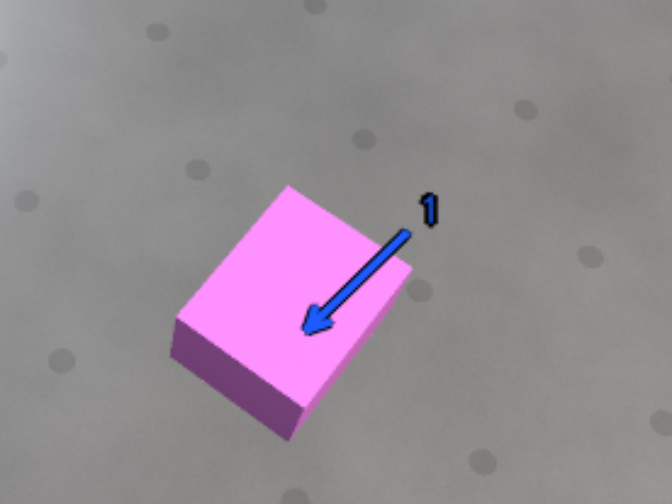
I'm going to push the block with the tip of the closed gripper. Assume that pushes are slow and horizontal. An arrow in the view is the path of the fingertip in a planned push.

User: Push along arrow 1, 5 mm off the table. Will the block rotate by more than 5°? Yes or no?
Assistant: Yes
